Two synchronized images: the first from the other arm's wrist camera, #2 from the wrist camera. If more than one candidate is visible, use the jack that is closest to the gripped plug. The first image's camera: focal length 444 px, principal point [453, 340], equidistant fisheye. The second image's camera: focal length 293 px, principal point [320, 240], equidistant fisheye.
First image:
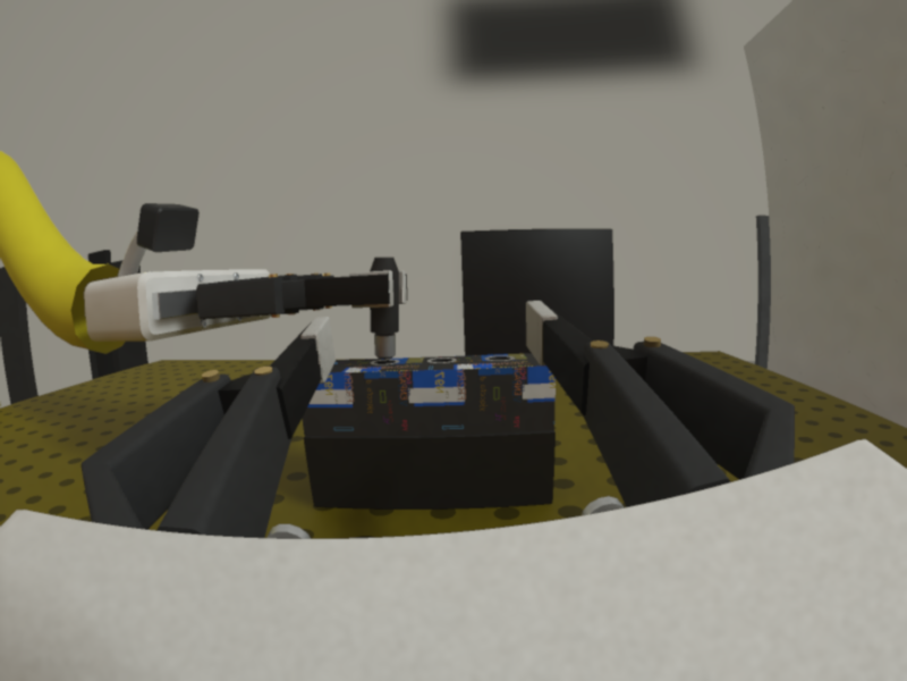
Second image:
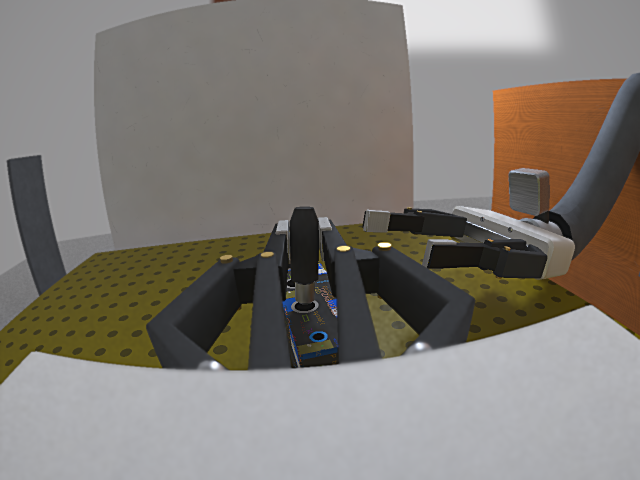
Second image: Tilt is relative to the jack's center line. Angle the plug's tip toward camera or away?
away
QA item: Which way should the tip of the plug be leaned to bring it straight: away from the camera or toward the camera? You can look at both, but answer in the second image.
The tip should be leaned 4° away from the camera.
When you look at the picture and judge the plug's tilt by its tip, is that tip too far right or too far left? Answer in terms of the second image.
The tip is too far left.
